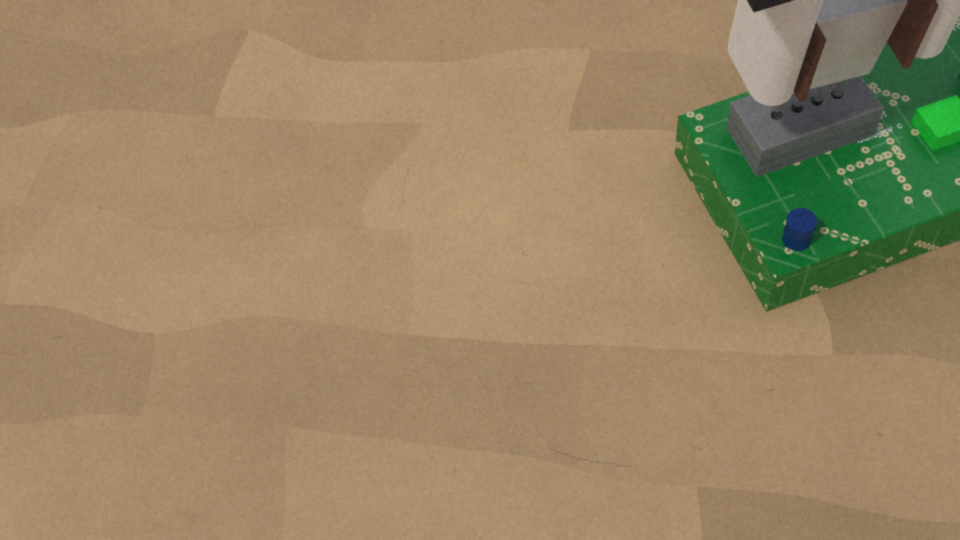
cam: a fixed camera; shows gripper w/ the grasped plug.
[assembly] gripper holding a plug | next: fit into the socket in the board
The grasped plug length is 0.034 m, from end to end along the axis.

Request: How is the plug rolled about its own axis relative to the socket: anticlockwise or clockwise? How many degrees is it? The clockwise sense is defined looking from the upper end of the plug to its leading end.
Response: Clockwise, 2 deg
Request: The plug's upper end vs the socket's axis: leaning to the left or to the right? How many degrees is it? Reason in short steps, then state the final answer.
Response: Leading end at (807, 100)
30 mm back along its center line: (848, 14)
If it were straight, that would be at (830, 7)
The difference has a component of 19.3 px to the right
At about 5.01 px/mm, that's 19.3 / 5.01 = 3.9 mm
Its upper end leans asin(3.9 / 30) = 7° that way, so its leading end points to the left
So: Right, 7 deg
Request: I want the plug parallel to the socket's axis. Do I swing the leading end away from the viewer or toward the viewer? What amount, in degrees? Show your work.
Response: Leading end at (807, 100)
30 mm back along its center line: (848, 14)
If it were straight, that would be at (830, 7)
The difference has a component of 2.8 px toward the viewer
At about 3.58 px/mm, that's 2.8 / 3.58 = 0.8 mm
Its upper end leans asin(0.8 / 30) = 2° that way, so its leading end points away from the viewer
So: Toward, 2 deg
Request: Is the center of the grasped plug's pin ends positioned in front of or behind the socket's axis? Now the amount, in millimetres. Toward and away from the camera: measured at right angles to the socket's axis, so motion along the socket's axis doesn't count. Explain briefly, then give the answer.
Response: Leading end at (807, 100), socket at (807, 103)
Gap along the axis ≈ 3.3 mm
Pushed straight in, it lands at (805, 109)
Its miss has a component of 6.1 px toward the viewer
Scale that way ≈ 3.37 px/mm
Offset = 6.1 / 3.37 = 1.8 mm
So: In front, 1.8 mm
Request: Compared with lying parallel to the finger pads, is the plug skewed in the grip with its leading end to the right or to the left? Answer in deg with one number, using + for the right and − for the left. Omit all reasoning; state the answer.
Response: -5
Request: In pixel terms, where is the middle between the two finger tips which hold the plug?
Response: (833, 49)
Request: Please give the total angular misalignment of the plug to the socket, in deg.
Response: 8 deg
